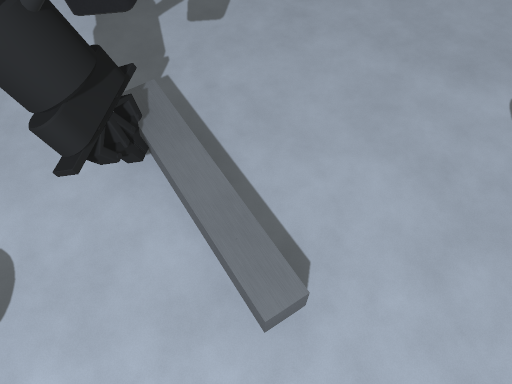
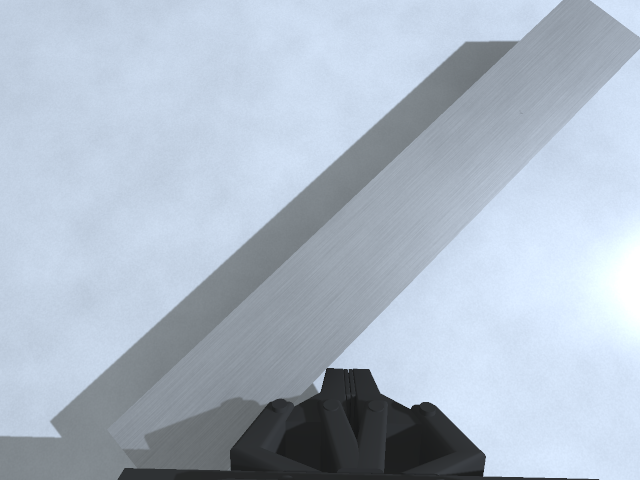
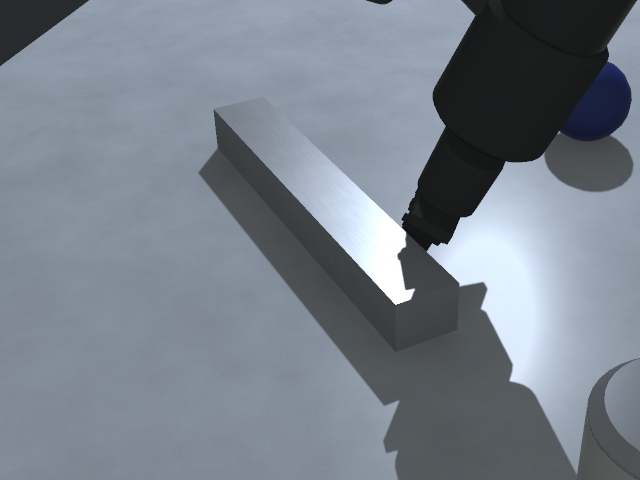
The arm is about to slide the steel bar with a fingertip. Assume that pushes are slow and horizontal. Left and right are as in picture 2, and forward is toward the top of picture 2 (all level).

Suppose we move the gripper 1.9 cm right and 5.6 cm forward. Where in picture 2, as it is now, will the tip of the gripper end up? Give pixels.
(392, 240)

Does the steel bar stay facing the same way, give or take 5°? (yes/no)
no

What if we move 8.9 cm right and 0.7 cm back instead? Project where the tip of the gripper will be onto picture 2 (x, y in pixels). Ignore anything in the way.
(597, 411)

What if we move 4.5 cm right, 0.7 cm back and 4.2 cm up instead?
(540, 452)
